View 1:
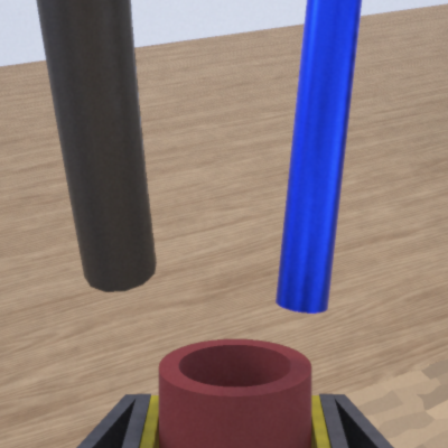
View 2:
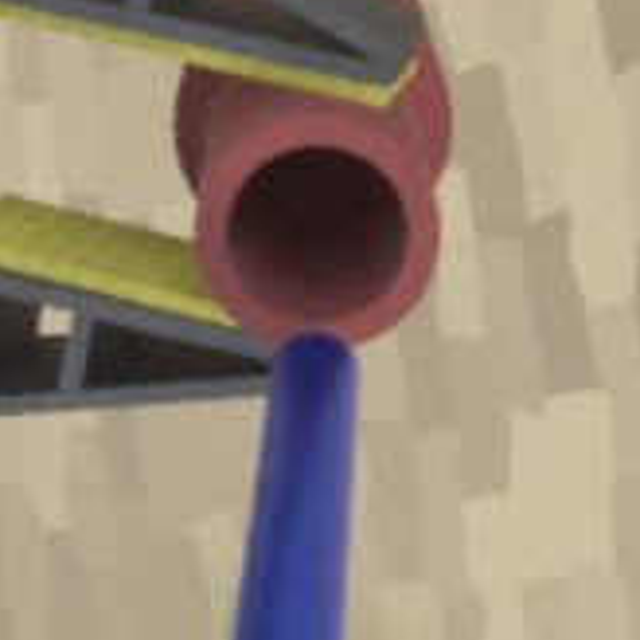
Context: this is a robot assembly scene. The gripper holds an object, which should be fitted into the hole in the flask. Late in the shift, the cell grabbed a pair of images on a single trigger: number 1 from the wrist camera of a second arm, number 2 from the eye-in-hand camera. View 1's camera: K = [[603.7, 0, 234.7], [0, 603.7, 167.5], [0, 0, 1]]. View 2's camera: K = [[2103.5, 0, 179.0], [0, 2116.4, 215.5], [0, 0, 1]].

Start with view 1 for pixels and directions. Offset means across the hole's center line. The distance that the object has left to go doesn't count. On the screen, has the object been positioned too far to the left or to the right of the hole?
It has been positioned too far to the right.
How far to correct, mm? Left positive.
8.1 mm
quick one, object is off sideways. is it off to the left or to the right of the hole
to the right
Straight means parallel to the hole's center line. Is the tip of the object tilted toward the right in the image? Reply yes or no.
no
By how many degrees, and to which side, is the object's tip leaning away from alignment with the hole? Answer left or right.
6 degrees, left
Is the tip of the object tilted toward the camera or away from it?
away
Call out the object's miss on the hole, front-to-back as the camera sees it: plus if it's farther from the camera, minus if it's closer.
+1.9 mm
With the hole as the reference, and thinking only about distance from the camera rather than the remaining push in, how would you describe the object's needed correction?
Closer to the camera
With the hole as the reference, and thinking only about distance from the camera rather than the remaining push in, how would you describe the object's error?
Further from the camera than the target
